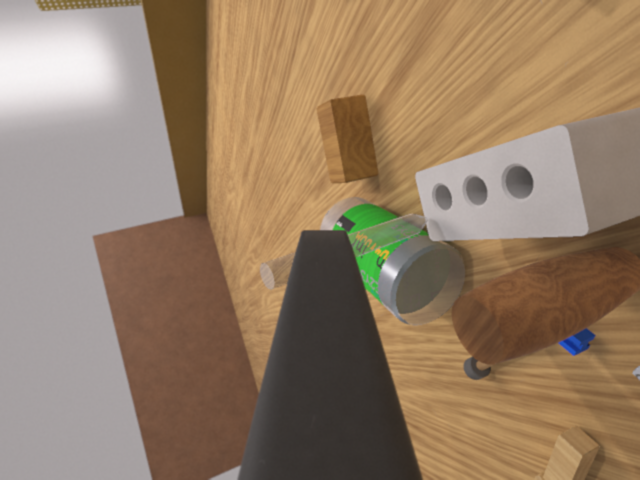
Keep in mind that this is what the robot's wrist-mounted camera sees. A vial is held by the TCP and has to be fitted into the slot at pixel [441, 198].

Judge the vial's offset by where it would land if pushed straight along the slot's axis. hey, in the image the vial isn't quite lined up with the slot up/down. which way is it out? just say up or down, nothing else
down
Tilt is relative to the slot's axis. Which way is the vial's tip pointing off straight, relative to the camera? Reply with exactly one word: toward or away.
away
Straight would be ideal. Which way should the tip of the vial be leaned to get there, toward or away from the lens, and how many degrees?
Toward the lens, 15°
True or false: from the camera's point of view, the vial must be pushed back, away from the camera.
False
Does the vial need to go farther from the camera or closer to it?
Closer to the camera, by 11.8 mm.
